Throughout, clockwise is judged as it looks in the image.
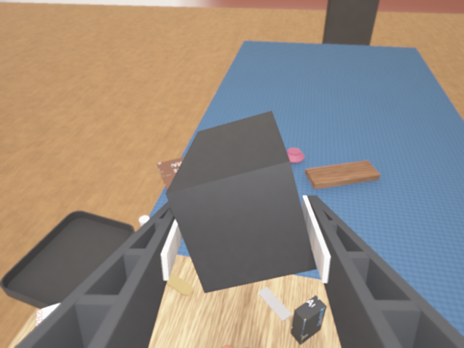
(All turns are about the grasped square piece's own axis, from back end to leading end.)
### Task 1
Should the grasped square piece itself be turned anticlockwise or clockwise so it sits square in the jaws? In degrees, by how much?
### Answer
16 deg clockwise
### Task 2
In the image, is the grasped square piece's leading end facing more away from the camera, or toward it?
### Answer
Away
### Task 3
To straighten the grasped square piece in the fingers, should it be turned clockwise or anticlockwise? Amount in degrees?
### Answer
16 deg clockwise
